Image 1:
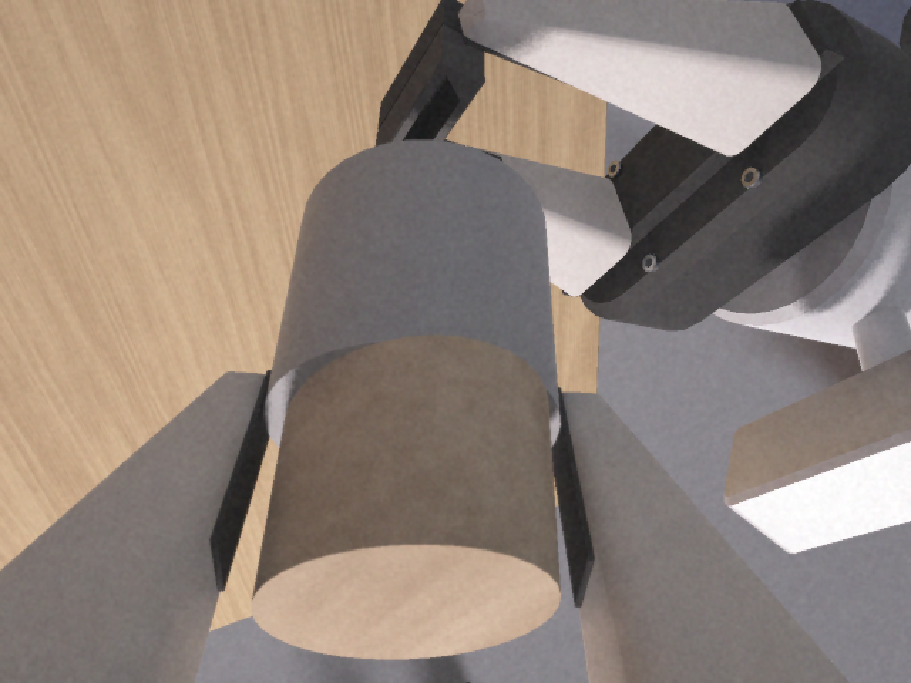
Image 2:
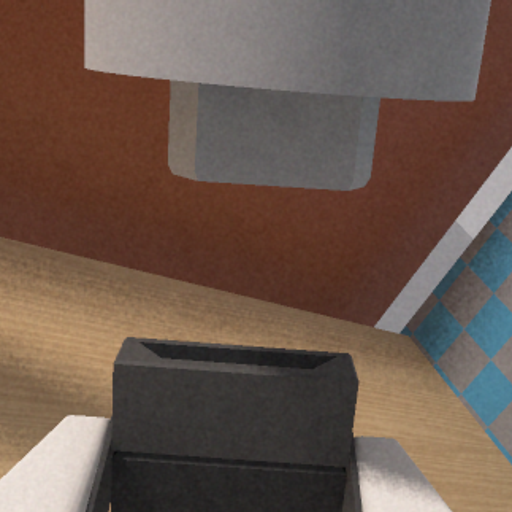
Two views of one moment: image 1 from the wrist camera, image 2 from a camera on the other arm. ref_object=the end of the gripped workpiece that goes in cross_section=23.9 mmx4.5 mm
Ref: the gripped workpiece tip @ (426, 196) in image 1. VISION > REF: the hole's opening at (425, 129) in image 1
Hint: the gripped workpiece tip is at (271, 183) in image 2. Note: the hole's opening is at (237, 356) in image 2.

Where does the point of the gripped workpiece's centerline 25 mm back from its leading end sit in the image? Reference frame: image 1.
(419, 306)
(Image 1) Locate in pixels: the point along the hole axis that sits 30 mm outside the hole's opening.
(417, 239)
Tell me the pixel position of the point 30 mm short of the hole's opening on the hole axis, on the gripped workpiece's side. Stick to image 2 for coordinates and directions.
(256, 101)
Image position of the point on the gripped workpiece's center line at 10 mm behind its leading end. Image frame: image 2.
(279, 90)
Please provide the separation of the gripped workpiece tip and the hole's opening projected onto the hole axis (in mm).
21
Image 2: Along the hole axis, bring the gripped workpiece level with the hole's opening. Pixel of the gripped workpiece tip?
(257, 358)
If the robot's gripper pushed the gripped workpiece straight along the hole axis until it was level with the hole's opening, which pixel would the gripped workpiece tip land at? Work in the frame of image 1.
(431, 120)
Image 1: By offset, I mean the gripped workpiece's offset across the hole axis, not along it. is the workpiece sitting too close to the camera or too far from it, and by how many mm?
too close to the camera, 2 mm
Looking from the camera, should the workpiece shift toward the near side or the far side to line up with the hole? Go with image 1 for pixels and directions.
Far side
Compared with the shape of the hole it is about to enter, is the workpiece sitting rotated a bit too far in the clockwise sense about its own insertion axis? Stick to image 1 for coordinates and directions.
No
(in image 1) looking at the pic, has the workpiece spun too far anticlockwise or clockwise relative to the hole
anticlockwise
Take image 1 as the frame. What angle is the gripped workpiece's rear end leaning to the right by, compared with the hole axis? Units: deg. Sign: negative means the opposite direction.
0.0
